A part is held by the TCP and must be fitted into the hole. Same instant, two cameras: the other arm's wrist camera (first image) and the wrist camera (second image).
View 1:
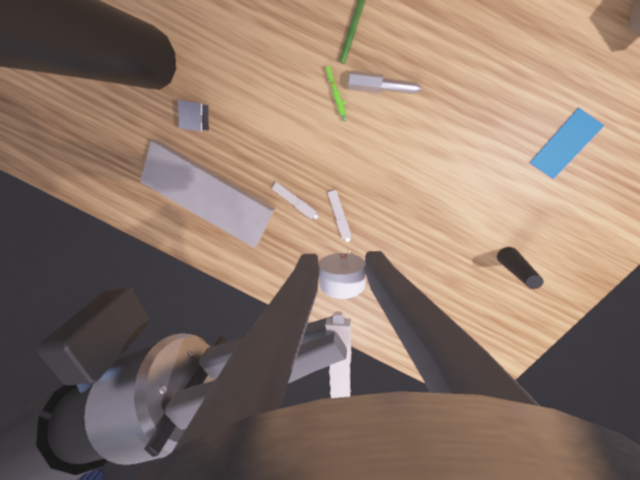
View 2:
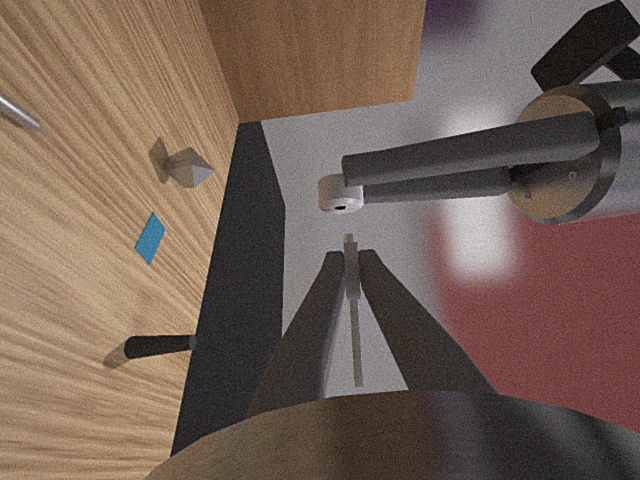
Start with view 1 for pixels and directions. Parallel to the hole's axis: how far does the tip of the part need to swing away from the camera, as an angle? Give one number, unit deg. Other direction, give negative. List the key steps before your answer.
Tip at (338, 313)
50 mm back along its center line: (339, 376)
If it were straight, that would be at (340, 376)
The difference has a component of 0.1 px toward the camera
At about 1.24 px/mm, that's 0.1 / 1.24 = 0.1 mm
Its back end leans asin(0.1 / 50) = 0° that way
Final answer: 0
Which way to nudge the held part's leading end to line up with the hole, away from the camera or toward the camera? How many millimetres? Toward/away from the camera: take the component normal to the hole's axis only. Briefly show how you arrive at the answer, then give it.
View 1: tip at (338, 313), hole at (338, 287)
View 2: tip at (349, 234), hole at (341, 207)
Let g be the gap along the axis, d the offset away from view 1's camera, and s the offset to the right in view 1
s ≈ -1.0 mm
In view 1 it looks 15.0 mm out along the axis: 0.85 g - 0.53 d = 15.0
In view 2 it looks 3.7 mm across the axis (right is positive): -0.99 d - 0.14 s = 3.7
Solving: g = 15.4 mm, d = -3.6 mm
Final answer: 3.6 mm away
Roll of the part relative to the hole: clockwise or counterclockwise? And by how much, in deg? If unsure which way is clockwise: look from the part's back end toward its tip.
8° counterclockwise
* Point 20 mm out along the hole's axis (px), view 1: (339, 316)
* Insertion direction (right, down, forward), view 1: [-0.05, -0.91, -0.41]
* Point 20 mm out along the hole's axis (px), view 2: (343, 243)
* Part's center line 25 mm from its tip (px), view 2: (352, 280)
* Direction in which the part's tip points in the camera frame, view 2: [-0.05, -0.99, 0.15]
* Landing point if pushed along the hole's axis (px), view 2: (347, 207)
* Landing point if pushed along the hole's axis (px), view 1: (337, 291)
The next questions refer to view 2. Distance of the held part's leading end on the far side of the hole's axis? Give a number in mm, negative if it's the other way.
-0.5
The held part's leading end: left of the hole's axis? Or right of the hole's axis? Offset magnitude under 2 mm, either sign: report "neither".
Right
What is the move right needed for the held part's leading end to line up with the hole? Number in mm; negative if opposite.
-3.7
